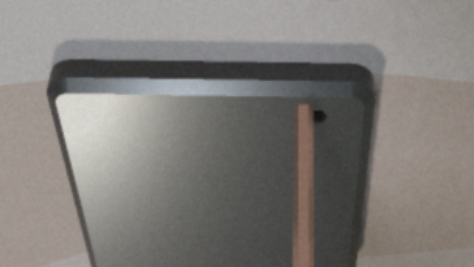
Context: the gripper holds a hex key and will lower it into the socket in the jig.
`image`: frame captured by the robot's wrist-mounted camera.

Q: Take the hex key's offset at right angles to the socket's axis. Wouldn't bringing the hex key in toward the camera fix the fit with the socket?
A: No
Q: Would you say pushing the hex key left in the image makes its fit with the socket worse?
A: Yes
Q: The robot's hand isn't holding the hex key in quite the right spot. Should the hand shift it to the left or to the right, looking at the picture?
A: It should shift it to the right.
